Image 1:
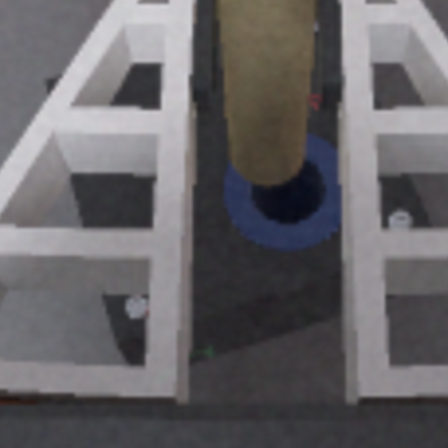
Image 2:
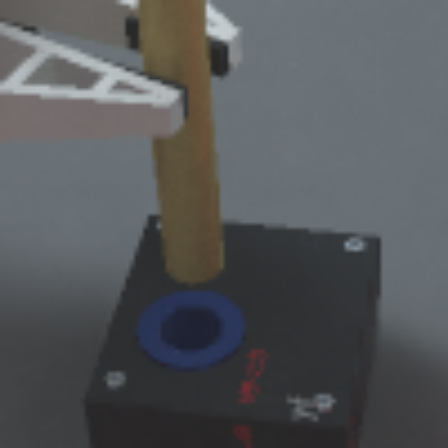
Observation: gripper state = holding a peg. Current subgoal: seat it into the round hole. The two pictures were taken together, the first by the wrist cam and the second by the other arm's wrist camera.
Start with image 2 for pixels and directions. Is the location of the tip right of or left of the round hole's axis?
Right
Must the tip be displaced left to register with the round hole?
Yes
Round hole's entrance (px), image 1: [287, 188]
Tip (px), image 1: [267, 151]
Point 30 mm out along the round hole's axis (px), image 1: [289, 114]
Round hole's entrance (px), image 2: [190, 327]
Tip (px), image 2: [194, 262]
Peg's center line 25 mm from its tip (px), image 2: [186, 171]
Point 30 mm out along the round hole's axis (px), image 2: [181, 223]
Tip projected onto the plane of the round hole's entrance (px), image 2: [199, 317]
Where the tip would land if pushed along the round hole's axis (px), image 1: [268, 187]
